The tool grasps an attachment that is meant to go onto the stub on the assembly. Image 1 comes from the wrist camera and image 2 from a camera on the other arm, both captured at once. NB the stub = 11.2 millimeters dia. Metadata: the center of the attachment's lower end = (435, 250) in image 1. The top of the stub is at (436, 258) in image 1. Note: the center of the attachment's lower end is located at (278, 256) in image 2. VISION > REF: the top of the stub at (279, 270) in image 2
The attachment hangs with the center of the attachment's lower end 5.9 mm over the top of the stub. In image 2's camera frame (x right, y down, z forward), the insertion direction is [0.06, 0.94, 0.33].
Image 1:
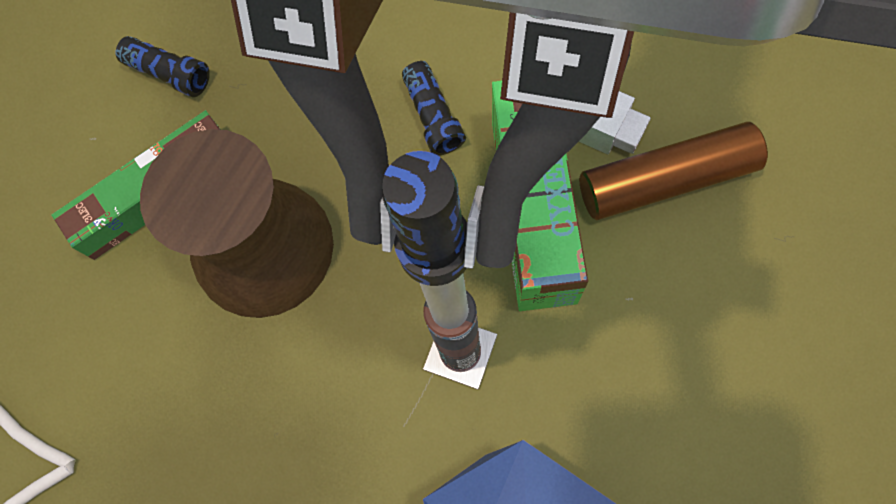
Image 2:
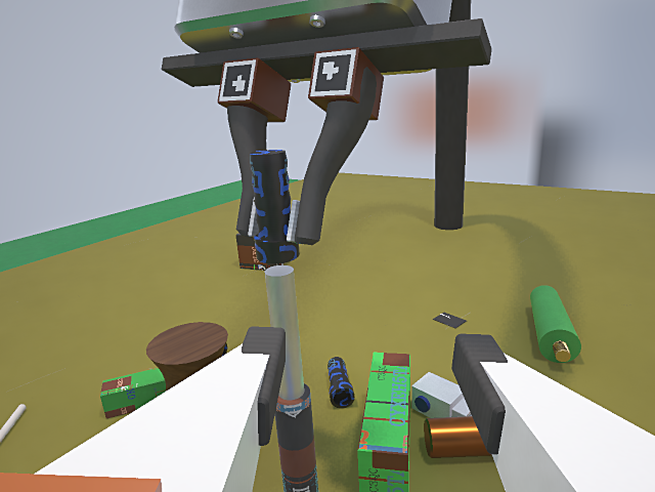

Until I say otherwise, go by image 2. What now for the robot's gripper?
It's lined up and straight, so slide it straight on.
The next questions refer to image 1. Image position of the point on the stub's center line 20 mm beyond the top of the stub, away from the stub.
(429, 230)
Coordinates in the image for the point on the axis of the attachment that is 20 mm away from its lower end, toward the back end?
(427, 220)
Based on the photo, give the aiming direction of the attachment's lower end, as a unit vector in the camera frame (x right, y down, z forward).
[0.06, 0.29, 0.96]
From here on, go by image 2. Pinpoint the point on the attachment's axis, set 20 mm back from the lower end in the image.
(273, 205)
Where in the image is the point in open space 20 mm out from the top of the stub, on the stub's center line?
(274, 220)
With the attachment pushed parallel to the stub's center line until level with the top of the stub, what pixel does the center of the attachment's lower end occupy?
(279, 270)
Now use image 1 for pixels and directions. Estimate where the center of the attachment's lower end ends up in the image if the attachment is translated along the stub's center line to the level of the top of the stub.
(437, 257)
